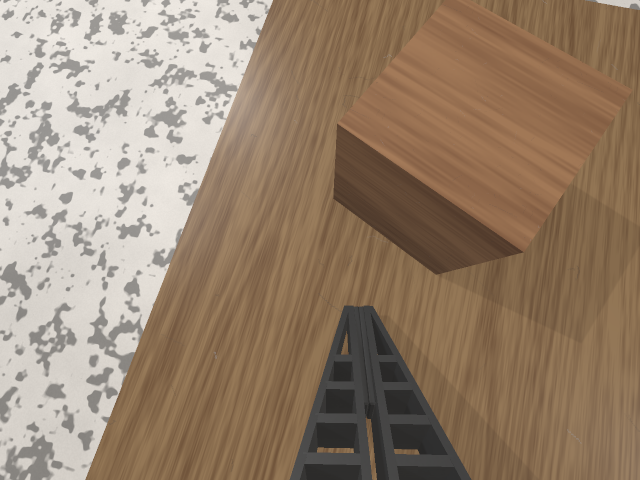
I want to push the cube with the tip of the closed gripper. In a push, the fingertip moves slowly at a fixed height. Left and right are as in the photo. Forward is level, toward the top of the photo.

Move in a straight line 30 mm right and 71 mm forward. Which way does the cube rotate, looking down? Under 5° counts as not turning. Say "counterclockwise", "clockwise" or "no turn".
clockwise

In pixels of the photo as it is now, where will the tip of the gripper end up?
(411, 173)

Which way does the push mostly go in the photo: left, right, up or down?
up

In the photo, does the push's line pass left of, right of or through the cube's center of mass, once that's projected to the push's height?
Left of it
